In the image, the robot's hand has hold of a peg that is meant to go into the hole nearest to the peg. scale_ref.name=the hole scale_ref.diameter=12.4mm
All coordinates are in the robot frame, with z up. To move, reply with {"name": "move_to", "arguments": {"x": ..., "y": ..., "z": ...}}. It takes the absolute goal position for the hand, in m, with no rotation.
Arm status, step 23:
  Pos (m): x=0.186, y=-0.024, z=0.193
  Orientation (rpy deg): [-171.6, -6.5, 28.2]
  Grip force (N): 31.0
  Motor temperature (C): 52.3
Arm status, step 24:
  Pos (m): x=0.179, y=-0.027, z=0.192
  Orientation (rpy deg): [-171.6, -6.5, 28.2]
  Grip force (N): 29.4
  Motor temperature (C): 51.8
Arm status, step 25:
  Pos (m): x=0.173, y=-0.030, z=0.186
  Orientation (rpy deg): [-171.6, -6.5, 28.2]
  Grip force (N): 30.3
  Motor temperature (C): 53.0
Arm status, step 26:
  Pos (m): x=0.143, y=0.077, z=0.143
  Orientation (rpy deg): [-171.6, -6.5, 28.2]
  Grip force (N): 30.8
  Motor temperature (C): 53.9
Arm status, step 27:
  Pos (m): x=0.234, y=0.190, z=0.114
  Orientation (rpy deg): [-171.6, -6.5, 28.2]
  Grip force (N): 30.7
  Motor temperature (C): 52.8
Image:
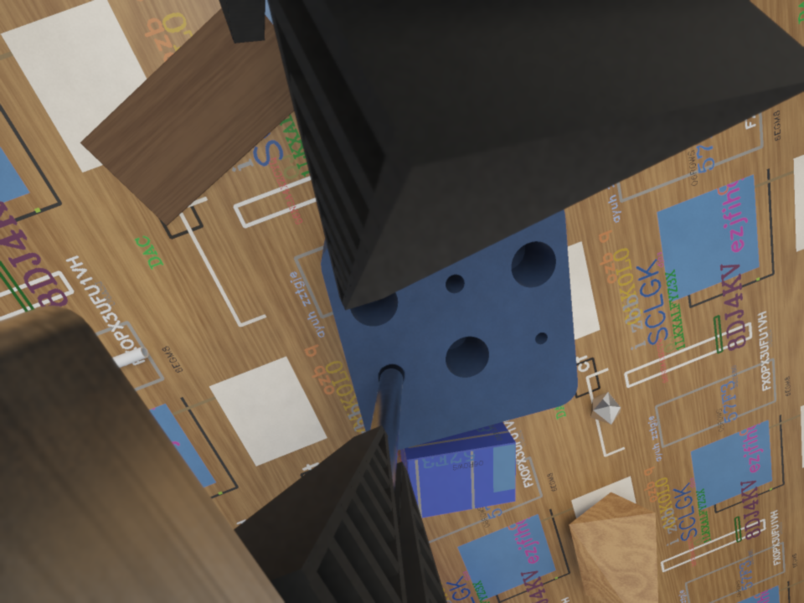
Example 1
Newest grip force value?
30.7 N
